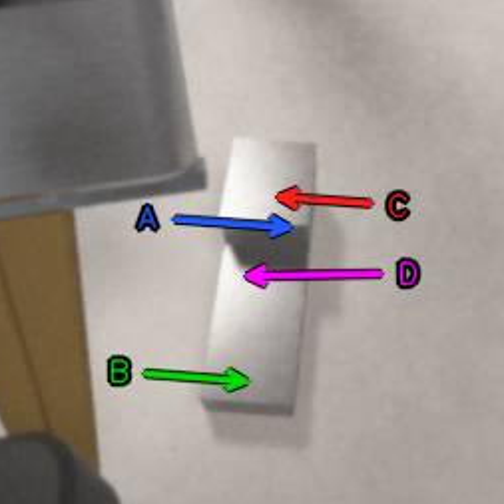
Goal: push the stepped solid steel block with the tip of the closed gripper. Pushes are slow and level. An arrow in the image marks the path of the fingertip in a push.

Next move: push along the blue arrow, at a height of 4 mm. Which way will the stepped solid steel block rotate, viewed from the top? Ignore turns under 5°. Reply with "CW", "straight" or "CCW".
CW
